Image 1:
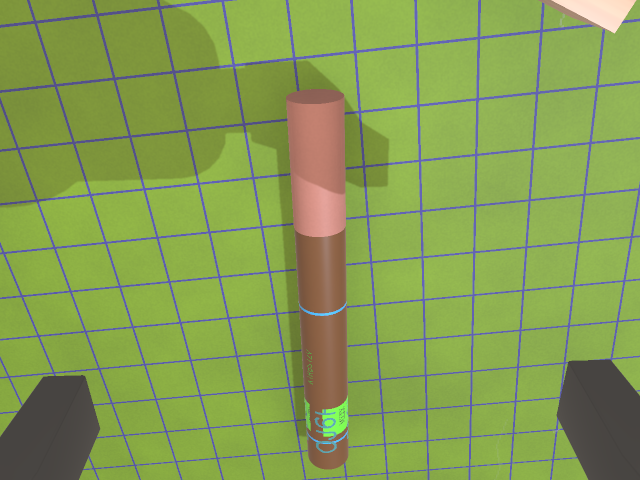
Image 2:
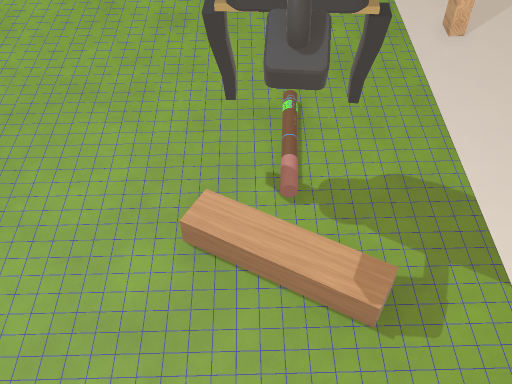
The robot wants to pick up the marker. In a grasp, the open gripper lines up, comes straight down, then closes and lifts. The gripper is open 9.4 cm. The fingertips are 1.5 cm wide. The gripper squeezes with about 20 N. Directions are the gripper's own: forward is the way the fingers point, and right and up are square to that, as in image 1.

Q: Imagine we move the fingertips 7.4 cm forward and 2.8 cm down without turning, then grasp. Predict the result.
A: It's held firmly, and lifts cleanly.

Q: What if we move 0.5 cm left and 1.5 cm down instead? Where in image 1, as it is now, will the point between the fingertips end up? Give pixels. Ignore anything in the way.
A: (305, 452)
